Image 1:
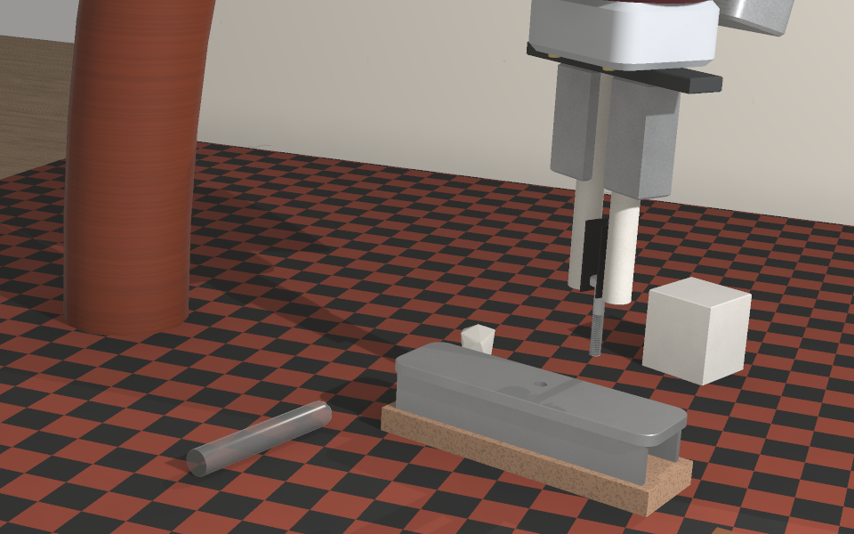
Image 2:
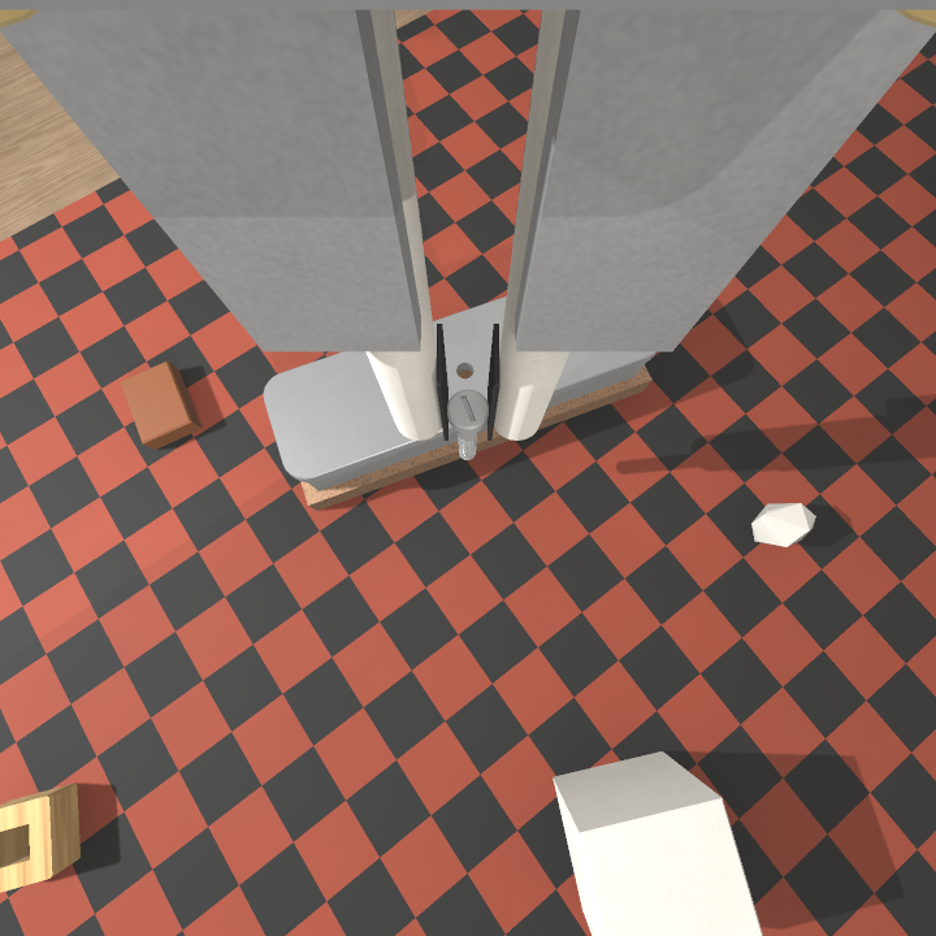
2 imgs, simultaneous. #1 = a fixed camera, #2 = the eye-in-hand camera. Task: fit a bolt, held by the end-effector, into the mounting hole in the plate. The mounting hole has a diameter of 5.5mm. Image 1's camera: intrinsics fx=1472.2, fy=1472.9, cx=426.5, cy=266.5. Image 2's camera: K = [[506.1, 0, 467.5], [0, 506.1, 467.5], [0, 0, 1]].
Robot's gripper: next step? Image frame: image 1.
Shift the bolt 21.8 mm left and 19.8 mm toward the camera. Then slide it straight in.
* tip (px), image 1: (594, 354)
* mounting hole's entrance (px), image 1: (540, 384)
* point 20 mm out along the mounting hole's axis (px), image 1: (544, 339)
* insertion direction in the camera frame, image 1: [-0.05, 0.96, 0.28]
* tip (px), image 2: (467, 452)
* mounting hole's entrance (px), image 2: (465, 370)
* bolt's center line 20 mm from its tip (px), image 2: (467, 429)
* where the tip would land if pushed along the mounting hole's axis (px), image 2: (467, 459)
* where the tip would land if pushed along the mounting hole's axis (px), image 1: (593, 372)
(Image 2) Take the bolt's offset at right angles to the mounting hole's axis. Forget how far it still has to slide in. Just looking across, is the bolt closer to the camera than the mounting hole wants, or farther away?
closer
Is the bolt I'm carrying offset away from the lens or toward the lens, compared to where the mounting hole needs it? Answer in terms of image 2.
It's offset toward the lens.
